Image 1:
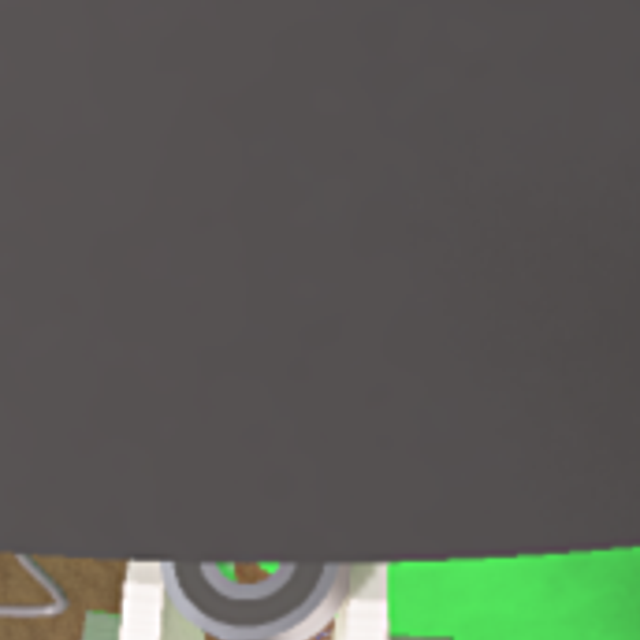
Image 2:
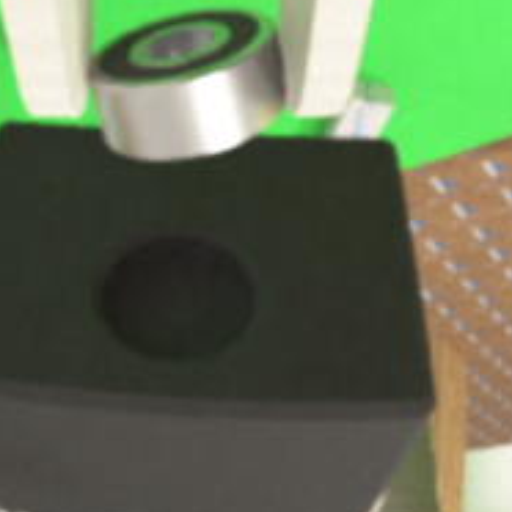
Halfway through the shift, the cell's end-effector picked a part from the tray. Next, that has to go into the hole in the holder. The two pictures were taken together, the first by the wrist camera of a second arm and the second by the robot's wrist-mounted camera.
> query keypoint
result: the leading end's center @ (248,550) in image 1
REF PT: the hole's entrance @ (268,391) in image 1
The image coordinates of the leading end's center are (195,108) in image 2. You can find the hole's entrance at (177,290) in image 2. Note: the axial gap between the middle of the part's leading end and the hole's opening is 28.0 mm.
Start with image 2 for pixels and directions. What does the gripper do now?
Tilt the part's back end 13° to the right and 17° nearer to the camera, pivoting on its leading end. Move the part 0.20 cm to the left and 0.19 cm nearer to the camera. Then push it straight in.
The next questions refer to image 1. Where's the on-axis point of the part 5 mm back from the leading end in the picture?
(261,562)
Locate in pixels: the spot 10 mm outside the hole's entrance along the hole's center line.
(268,465)
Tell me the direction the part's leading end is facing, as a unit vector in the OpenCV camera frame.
[-0.22, -0.63, -0.75]
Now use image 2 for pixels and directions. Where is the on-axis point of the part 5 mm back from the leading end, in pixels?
(183,62)
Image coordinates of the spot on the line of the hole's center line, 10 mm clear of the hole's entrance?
(177,240)
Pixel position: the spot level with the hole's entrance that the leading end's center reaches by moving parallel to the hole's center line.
(194,277)
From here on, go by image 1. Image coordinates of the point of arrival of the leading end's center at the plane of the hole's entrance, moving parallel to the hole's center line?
(244,370)
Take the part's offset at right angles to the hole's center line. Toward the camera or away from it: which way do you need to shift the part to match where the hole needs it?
Toward
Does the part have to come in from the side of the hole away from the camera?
Yes
